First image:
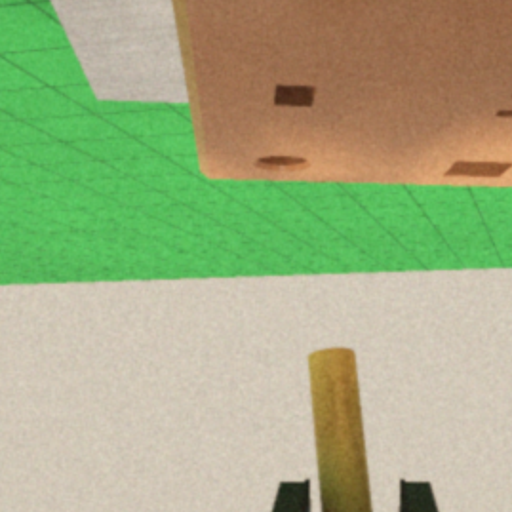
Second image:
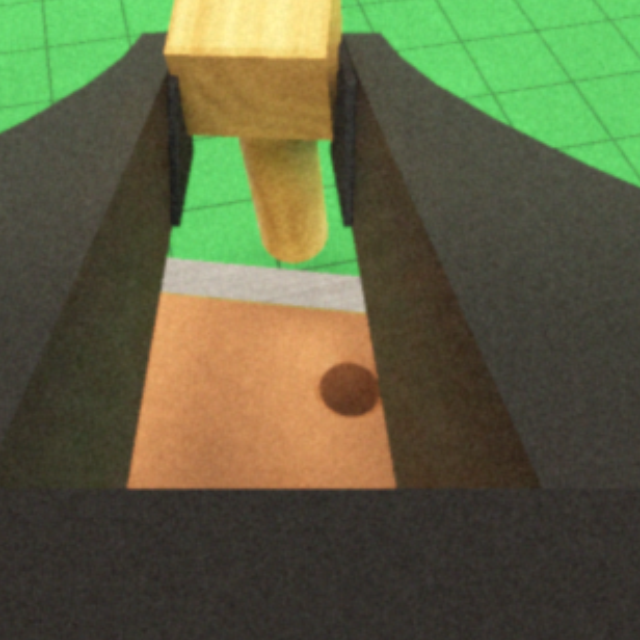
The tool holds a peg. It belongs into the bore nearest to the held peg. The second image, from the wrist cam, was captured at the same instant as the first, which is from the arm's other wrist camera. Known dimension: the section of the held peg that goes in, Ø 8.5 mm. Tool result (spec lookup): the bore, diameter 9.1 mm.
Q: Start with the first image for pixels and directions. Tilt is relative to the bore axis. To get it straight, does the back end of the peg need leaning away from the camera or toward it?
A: Away from the camera
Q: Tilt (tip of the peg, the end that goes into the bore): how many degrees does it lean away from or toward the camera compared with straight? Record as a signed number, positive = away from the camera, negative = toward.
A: 14°
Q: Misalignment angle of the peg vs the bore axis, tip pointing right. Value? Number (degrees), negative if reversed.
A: -5
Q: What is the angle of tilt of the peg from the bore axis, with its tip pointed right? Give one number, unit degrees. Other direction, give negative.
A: -5
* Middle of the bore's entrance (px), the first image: (282, 163)
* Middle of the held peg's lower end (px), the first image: (331, 355)
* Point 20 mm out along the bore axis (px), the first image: (281, 272)
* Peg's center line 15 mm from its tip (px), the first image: (339, 440)
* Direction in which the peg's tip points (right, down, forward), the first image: [-0.11, -0.90, 0.42]
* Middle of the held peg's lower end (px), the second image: (294, 232)
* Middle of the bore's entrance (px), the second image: (350, 385)
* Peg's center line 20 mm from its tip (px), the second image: (280, 150)
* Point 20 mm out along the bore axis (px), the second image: (358, 303)
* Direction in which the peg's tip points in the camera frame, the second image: [0.10, 0.58, 0.81]
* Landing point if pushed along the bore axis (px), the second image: (289, 385)
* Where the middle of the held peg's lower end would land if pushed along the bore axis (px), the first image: (331, 163)
